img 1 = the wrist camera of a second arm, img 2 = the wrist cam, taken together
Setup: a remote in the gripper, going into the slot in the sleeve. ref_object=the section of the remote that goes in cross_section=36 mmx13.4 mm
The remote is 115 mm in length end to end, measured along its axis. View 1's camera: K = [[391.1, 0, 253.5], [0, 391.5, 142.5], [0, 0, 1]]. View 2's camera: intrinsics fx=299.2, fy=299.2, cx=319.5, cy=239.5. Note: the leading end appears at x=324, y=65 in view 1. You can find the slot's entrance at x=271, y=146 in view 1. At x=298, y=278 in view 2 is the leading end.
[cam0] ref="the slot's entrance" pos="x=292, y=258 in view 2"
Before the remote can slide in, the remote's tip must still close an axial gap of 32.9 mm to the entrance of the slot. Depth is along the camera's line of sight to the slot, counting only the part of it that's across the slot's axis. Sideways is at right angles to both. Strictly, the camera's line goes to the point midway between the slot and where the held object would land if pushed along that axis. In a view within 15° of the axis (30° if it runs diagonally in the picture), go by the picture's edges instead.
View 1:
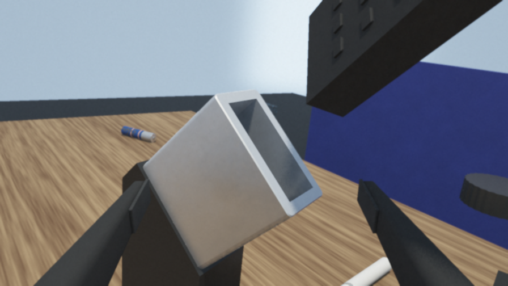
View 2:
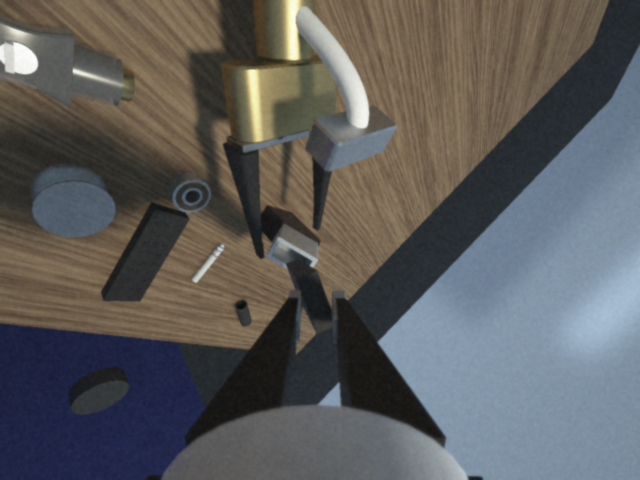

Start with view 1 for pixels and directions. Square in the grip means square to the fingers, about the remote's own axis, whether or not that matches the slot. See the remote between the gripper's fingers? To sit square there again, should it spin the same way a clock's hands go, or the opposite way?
It should spin the same way as a clock's hands, by 21°.

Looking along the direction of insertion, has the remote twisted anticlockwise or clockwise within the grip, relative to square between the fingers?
anticlockwise

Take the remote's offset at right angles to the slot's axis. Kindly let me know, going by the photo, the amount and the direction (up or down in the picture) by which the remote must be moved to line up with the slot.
Down, 10.6 mm

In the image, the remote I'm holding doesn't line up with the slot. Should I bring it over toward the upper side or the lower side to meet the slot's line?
lower

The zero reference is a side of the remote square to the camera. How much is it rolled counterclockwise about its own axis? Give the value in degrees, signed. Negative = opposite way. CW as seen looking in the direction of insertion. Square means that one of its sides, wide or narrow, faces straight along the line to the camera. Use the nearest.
34

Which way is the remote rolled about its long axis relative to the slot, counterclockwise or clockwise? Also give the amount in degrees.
39° clockwise

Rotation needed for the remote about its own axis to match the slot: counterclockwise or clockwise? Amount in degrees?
39° counterclockwise

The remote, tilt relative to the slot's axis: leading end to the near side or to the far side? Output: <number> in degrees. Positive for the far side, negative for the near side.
21

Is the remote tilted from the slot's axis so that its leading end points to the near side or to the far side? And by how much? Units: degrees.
21° to the far side
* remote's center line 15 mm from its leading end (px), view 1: x=353, y=36
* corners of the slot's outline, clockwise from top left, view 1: x=228, y=103, x=256, y=98, x=313, y=187, x=289, y=202
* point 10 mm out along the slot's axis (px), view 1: x=291, y=131
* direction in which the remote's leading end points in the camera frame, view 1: [-0.42, 0.39, 0.82]
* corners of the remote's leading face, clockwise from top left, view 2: x=285, y=263, x=298, y=258, x=311, y=292, x=298, y=298
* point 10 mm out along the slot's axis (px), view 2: x=291, y=262
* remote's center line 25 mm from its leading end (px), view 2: x=301, y=281
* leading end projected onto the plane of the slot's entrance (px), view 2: x=300, y=264
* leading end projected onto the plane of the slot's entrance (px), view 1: x=258, y=120
